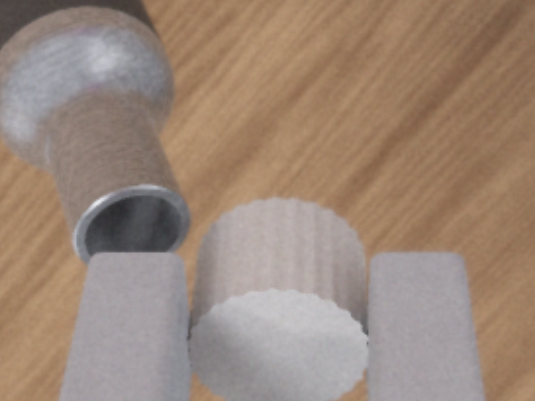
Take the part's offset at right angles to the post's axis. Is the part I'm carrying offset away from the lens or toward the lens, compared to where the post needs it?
It's offset away from the lens.
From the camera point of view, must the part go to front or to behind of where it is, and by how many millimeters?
To front, 11.1 mm
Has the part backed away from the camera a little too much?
Yes
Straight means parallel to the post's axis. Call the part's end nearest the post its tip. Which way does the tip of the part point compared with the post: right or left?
Right
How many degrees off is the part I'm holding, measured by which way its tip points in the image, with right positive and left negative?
19°
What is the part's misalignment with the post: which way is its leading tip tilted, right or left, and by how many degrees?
Right, 19 degrees
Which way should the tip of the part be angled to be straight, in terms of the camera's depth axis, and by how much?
Toward the camera, 8°
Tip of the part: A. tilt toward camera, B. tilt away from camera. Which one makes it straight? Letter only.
A
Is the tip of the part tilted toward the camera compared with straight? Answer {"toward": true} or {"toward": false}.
{"toward": false}
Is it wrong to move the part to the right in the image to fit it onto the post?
Yes
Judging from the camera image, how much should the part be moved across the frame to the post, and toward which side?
15.3 mm toward the left
